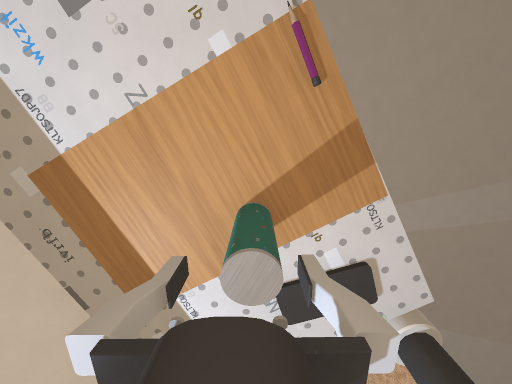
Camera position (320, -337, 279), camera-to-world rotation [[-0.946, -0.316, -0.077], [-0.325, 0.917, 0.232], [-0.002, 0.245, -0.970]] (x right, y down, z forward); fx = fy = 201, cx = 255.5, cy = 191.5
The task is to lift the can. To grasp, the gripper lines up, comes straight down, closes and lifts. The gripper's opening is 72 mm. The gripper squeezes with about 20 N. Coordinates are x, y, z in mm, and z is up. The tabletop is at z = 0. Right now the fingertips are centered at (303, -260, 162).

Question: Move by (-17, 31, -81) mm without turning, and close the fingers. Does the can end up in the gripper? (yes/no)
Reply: yes

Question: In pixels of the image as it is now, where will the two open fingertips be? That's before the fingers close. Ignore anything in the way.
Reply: (221, 248) and (287, 248)
